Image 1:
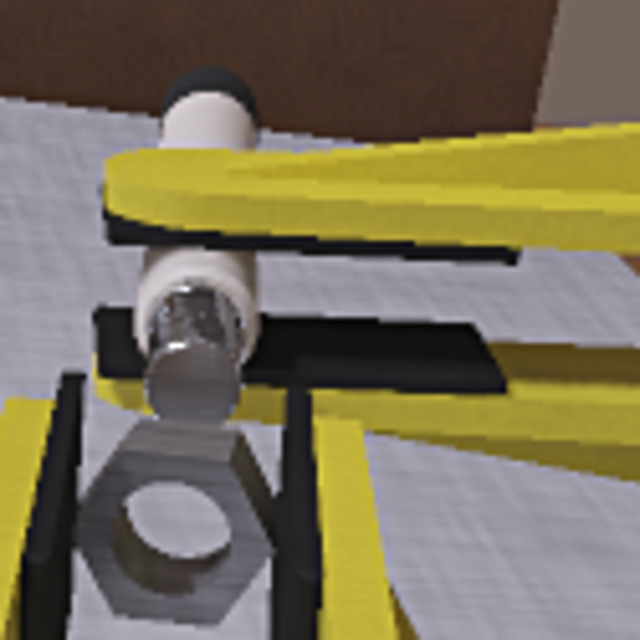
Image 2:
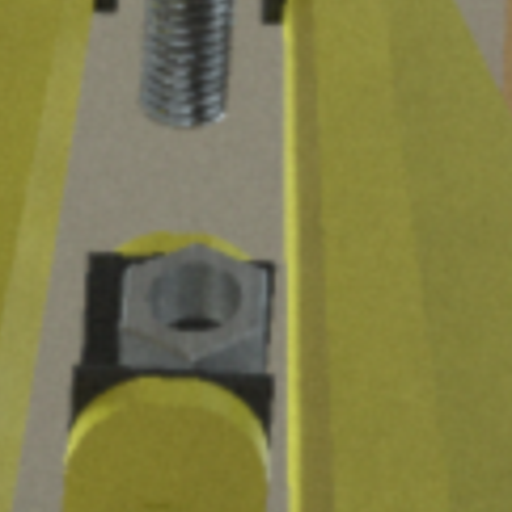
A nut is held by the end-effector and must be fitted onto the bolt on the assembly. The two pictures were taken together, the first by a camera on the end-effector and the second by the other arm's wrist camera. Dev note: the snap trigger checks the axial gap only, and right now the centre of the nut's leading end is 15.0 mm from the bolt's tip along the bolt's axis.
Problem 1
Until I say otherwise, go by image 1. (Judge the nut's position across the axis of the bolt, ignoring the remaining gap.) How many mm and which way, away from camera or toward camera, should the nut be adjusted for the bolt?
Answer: 1.8 mm toward the camera.
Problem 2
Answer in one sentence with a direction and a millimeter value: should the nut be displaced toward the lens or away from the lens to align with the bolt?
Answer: It should be displaced 1.8 mm toward the lens.
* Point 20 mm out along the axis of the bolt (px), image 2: (163, 356)
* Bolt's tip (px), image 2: (182, 106)
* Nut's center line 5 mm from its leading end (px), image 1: (170, 539)
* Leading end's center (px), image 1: (184, 502)
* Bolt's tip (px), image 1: (192, 388)
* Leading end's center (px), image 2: (194, 296)
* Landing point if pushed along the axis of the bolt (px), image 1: (190, 417)
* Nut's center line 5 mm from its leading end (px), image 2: (194, 350)
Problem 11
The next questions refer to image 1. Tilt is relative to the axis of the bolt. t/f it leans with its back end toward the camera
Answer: false
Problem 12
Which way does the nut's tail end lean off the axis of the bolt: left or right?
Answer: Left
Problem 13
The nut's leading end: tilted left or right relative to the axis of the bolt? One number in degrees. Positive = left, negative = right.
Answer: -7
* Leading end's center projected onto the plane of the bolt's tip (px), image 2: (209, 107)
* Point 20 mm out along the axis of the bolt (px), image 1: (185, 502)
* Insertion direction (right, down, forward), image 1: [-0.03, -0.26, 0.97]
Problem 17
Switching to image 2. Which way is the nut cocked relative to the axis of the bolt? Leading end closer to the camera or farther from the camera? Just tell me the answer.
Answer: Closer
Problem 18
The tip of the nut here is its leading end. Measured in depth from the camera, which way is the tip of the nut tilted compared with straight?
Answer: Toward the camera
